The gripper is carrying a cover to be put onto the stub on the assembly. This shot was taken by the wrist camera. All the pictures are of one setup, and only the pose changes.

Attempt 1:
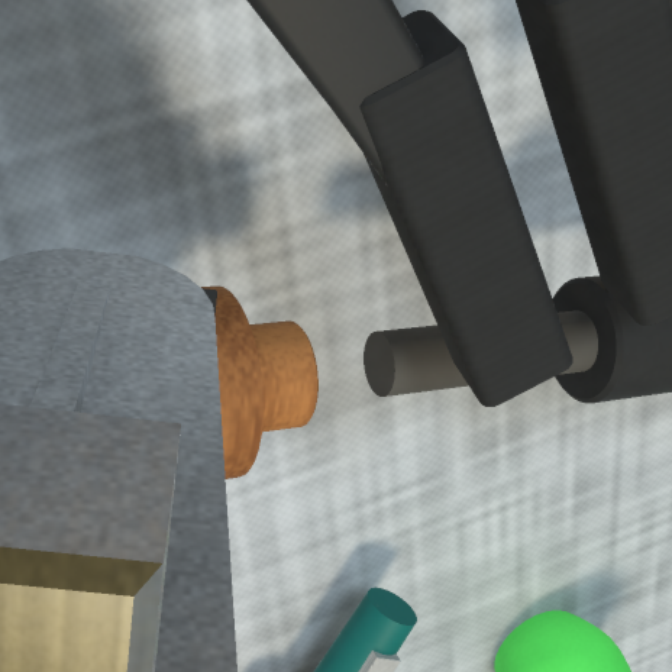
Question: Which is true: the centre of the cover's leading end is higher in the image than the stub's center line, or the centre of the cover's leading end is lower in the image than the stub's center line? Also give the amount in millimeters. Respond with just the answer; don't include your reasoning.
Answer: 0 mm
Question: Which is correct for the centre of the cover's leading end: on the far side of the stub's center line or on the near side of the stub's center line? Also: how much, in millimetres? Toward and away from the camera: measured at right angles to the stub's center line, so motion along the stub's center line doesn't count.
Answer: 0 mm

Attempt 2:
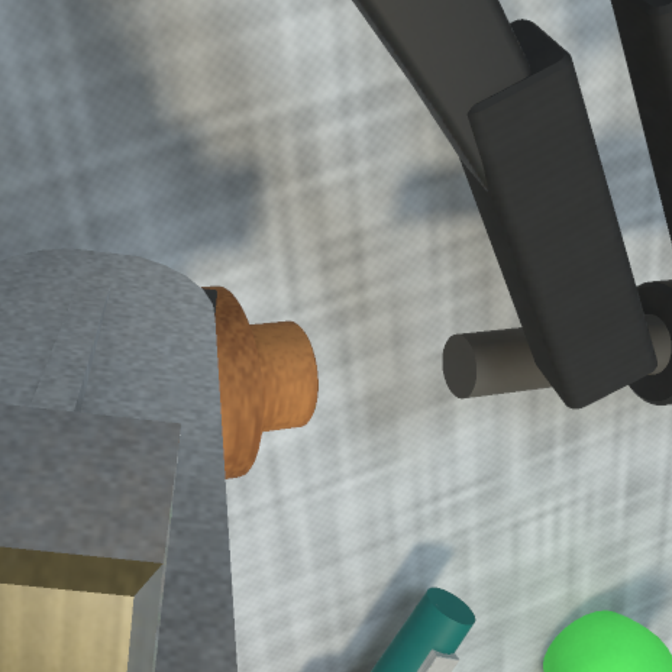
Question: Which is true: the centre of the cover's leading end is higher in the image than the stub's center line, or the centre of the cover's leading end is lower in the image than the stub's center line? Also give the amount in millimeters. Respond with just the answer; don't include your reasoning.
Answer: Higher, 1 mm
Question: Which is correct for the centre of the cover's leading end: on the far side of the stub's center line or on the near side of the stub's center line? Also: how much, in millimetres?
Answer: Far side, 2 mm

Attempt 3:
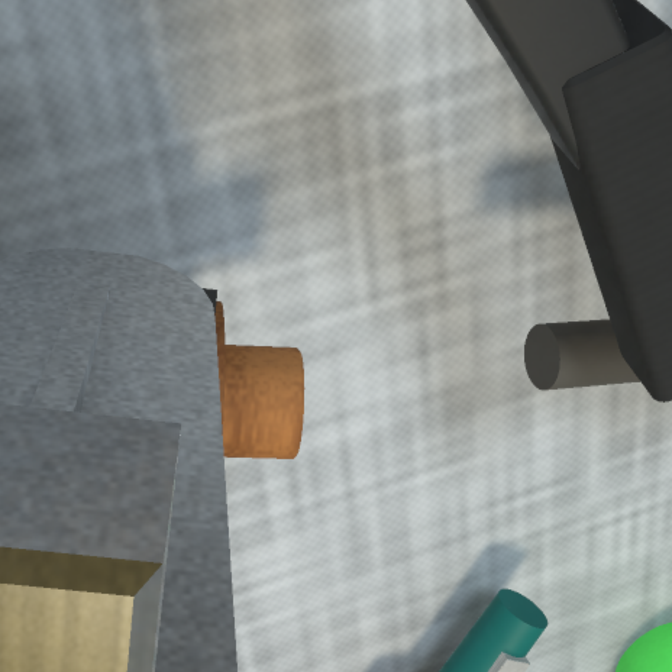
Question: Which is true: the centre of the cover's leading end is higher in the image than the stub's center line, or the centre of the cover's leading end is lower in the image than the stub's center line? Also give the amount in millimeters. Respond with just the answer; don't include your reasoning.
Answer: Lower, 3 mm
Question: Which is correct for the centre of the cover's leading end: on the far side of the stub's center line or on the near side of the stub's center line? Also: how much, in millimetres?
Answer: Far side, 2 mm

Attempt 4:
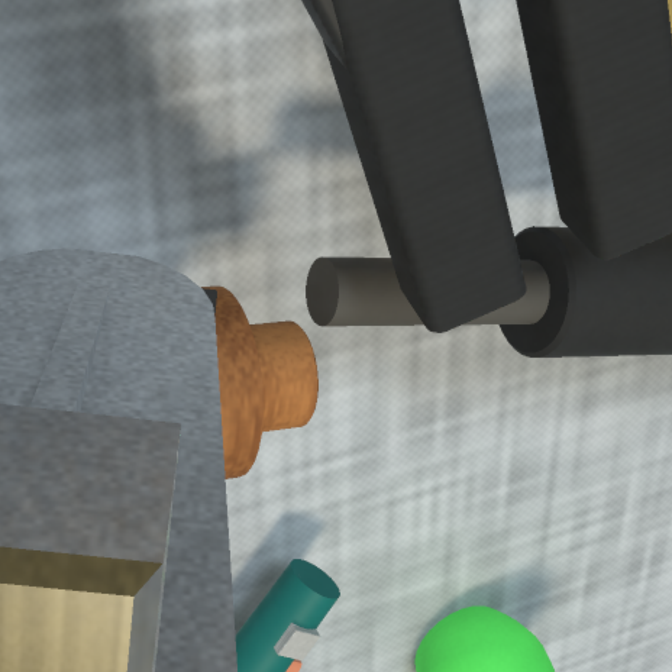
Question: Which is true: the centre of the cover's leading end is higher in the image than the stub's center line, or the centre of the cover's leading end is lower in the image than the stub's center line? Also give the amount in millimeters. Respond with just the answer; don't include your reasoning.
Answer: Lower, 9 mm
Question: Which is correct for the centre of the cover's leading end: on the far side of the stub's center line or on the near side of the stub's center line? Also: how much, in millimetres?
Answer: Far side, 4 mm
